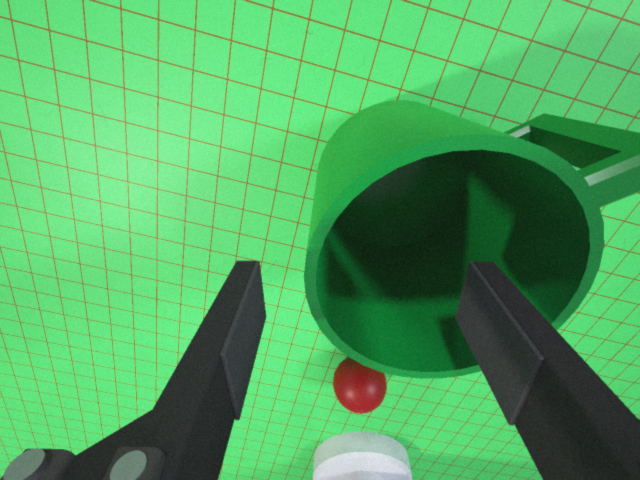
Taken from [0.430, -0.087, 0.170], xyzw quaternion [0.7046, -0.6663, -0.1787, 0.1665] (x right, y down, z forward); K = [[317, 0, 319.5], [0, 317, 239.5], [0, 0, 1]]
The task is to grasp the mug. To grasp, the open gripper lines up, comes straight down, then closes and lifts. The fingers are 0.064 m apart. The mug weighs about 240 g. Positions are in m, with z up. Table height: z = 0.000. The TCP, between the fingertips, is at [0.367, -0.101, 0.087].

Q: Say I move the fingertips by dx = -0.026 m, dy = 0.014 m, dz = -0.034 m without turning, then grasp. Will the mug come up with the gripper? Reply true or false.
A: false
